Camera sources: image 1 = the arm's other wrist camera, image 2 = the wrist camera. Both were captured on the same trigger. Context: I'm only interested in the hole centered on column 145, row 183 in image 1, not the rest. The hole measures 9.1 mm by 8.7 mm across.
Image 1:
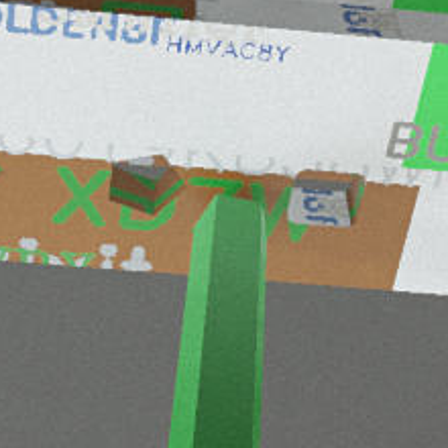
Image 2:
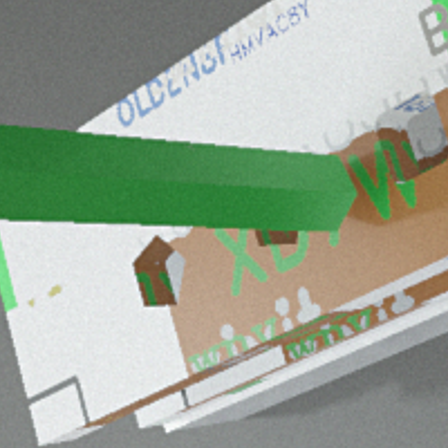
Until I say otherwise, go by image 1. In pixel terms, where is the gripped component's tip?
[233, 223]
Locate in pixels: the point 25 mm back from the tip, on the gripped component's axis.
[219, 403]
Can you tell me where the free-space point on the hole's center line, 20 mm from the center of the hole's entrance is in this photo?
[140, 329]
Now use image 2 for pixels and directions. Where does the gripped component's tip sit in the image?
[329, 194]
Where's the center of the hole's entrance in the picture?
[275, 210]
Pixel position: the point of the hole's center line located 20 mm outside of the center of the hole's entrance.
[144, 210]
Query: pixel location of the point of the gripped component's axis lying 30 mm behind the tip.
[91, 179]
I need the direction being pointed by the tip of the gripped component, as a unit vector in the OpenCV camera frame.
[0.70, 0.03, 0.72]
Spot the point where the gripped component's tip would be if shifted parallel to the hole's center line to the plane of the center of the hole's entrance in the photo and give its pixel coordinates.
[345, 194]
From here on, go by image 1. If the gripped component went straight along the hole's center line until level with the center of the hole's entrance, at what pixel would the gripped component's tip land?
[232, 205]
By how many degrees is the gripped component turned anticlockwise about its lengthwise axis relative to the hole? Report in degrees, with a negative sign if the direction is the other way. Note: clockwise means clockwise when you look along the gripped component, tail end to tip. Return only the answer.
-22
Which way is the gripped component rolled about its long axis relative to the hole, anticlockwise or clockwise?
Clockwise
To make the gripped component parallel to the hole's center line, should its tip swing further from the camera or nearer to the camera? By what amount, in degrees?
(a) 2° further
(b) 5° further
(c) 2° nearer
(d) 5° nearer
d
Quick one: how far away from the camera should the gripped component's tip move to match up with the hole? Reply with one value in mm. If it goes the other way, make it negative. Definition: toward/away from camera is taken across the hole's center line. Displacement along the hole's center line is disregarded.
-3
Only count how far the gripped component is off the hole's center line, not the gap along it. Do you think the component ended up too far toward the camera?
No
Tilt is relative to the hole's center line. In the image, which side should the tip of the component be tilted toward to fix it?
Left
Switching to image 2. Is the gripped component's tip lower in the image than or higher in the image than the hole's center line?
Higher
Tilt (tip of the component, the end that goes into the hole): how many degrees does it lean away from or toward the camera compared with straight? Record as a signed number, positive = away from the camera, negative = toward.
-7°
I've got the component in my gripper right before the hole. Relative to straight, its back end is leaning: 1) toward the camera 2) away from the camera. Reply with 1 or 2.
2
